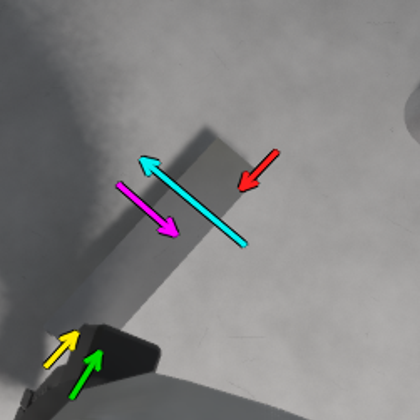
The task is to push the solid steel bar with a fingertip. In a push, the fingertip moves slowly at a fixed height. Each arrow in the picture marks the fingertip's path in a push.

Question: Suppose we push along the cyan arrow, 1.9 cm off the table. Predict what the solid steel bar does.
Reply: It slides, and turns counterclockwise by about 45° (seen from above).
